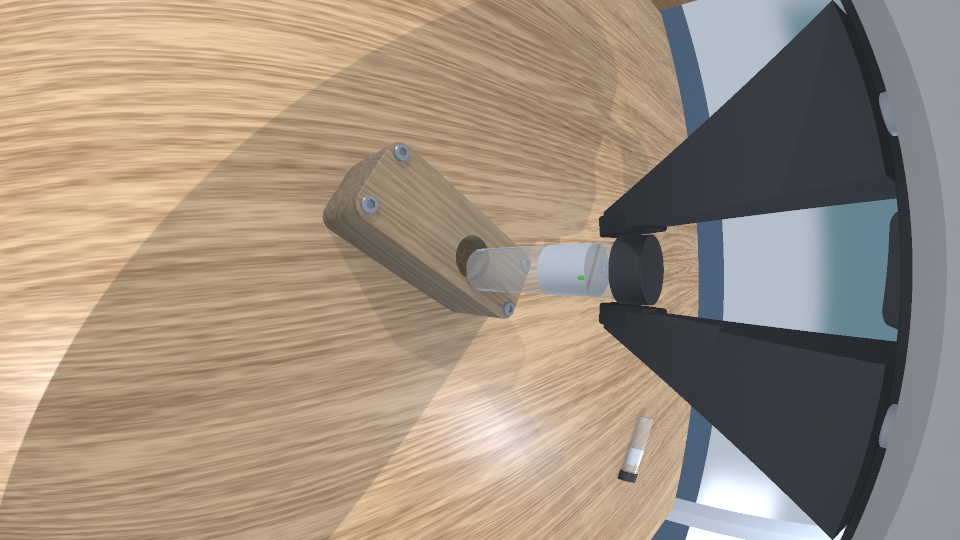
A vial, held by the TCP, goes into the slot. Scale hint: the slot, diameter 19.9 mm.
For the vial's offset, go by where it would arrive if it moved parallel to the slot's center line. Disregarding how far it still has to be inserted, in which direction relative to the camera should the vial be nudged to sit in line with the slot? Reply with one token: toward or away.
toward
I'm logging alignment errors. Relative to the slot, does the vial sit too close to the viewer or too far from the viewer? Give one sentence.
It sits too far from the viewer.
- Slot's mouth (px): (473, 257)
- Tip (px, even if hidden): (480, 269)
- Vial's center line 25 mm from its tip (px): (523, 269)
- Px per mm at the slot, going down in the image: 2.2
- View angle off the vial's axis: 43 degrees
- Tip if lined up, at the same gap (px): (474, 257)
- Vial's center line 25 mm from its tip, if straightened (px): (523, 269)
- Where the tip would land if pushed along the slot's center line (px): (479, 269)
